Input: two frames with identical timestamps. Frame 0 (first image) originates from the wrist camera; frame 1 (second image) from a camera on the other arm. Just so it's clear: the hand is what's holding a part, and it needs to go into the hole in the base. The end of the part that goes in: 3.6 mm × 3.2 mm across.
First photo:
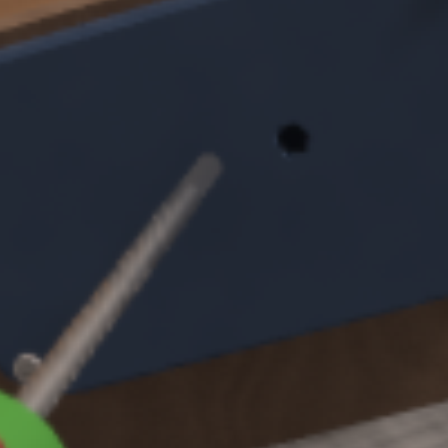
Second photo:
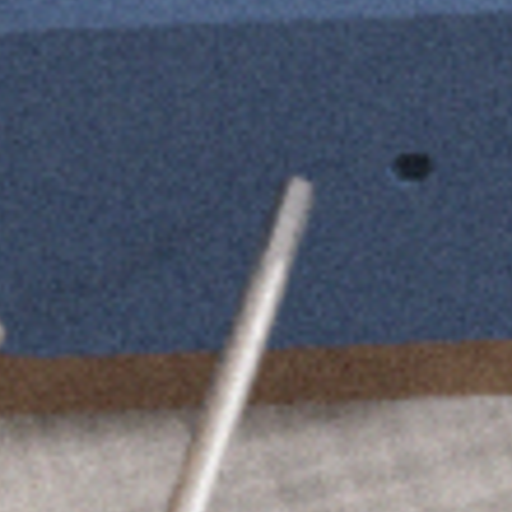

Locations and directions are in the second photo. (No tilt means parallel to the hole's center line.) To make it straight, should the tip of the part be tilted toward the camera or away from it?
The tip should be tilted 4° away from the camera.
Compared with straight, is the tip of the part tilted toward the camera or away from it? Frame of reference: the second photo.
The tip is tilted 4° toward the camera.
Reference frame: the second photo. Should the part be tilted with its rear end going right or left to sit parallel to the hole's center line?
right
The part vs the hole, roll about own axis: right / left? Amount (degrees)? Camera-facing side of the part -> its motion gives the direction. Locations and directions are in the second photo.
Can't tell exactly from this view: probably between 11° right and 48° right. I'd look again from closer, or from another side.
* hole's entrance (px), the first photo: (292, 140)
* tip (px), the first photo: (209, 165)
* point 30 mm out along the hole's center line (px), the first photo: (304, 195)
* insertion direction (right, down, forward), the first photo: [0.19, -0.36, 0.91]
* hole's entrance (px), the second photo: (411, 168)
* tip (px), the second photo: (297, 187)
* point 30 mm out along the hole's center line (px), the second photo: (441, 409)
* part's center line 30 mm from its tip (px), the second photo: (210, 442)
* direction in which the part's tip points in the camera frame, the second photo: [0.27, -0.76, 0.59]
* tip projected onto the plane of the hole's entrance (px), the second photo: (295, 172)
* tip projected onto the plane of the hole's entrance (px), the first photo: (209, 162)
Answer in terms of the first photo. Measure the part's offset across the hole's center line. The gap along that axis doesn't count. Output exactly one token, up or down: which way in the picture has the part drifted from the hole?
down
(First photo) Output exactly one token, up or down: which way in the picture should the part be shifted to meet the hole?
up
